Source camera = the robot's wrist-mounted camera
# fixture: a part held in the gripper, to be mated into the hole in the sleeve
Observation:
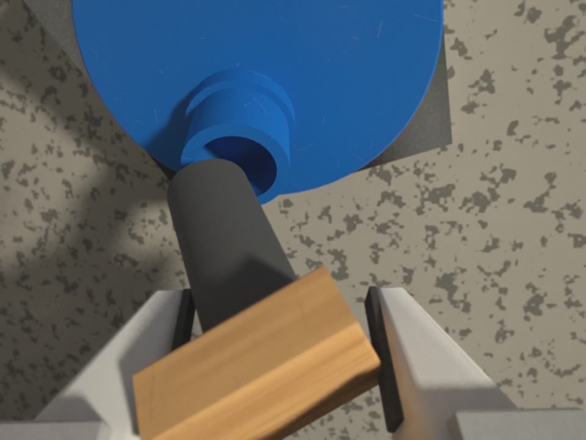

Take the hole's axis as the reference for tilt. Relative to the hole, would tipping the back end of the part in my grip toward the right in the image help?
No
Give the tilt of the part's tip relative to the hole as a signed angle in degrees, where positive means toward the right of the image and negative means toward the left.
-20°
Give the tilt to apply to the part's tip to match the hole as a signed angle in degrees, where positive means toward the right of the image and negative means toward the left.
+20°
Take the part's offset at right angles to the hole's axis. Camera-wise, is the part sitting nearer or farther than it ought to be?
farther
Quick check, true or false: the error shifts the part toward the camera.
False
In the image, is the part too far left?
Yes
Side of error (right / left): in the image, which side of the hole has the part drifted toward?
Left
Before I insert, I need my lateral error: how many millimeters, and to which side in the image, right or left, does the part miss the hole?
5.9 mm, left
